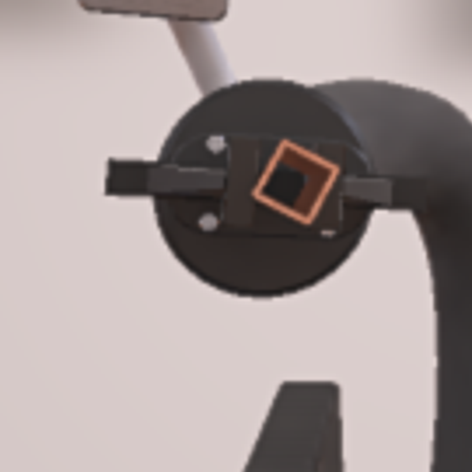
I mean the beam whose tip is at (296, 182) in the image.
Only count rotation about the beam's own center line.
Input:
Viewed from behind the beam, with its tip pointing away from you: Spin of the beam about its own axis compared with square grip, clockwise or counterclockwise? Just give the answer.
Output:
counterclockwise
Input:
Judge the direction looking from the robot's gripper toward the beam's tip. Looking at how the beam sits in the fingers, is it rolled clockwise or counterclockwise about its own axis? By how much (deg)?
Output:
24° counterclockwise
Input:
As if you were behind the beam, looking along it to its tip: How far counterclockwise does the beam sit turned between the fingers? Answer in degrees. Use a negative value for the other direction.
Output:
24
